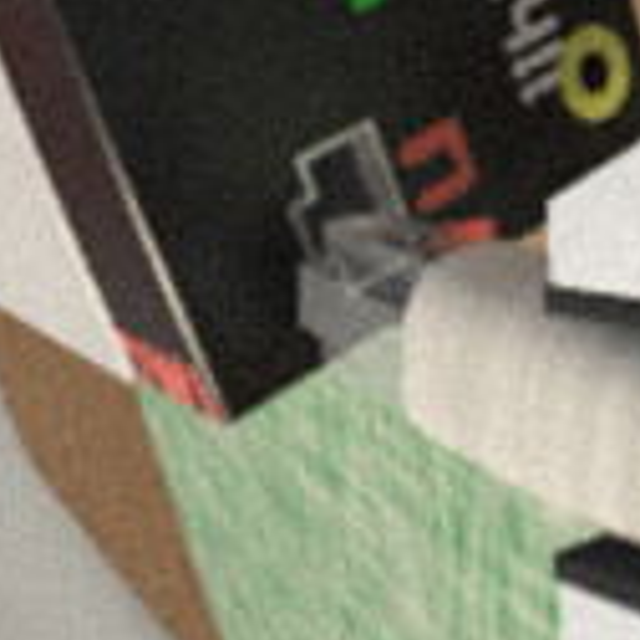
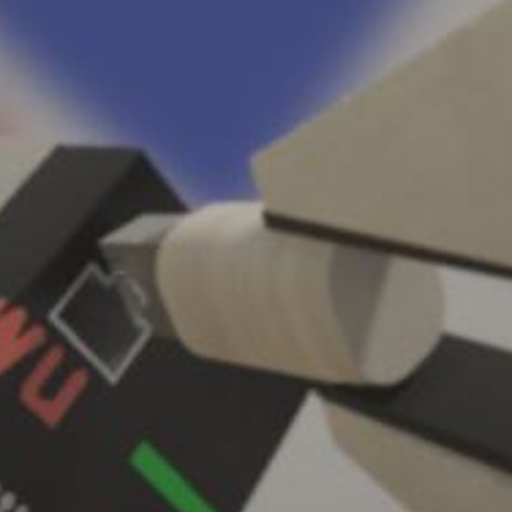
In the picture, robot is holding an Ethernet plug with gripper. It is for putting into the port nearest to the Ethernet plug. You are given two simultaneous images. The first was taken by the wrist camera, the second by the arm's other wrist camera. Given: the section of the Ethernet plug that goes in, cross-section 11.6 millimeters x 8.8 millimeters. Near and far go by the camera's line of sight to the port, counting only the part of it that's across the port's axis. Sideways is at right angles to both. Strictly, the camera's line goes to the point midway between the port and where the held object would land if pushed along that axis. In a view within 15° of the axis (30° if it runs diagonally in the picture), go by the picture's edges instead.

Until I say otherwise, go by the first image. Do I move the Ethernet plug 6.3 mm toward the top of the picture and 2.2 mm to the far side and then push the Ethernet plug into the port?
Not yet. Tilt the Ethernet plug's rear end 7° toward the top of the picture and 5° to the near side, pivoting on its leading end. Roll it 21° counterclockwise, as seen from its rear end. Then make that move, and push it straight in.
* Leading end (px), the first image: [355, 284]
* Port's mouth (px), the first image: [359, 207]
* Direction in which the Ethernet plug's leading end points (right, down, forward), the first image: [-0.63, -0.16, 0.76]
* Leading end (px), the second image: [139, 272]
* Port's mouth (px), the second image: [102, 323]
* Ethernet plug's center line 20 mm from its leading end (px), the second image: [243, 280]
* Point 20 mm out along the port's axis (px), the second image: [212, 357]
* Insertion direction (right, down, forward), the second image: [-0.67, 0.04, 0.74]
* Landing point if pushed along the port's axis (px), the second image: [113, 267]
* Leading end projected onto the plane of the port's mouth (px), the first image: [323, 276]

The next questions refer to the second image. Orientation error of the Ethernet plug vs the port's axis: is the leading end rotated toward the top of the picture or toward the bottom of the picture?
Down
